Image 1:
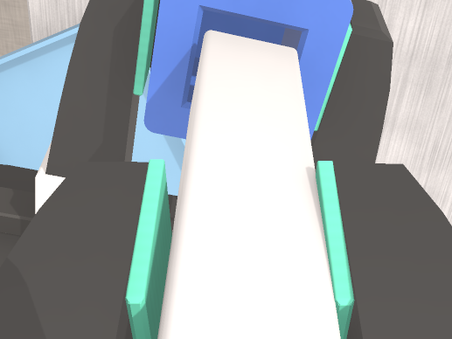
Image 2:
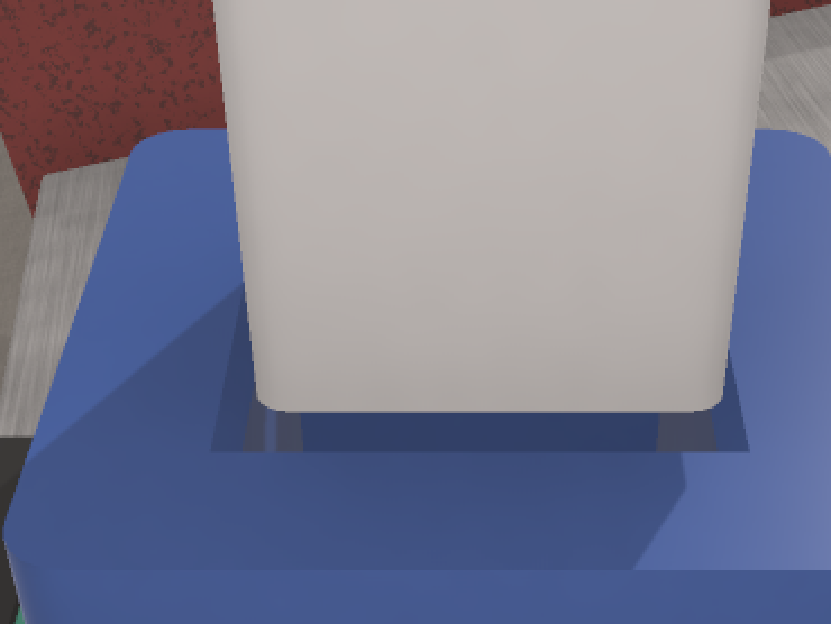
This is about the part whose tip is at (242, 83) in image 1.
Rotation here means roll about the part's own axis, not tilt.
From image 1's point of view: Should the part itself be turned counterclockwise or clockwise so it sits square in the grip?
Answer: Counterclockwise
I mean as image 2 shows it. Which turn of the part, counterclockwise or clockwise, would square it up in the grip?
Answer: Counterclockwise
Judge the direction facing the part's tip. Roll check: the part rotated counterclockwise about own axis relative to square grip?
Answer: Yes
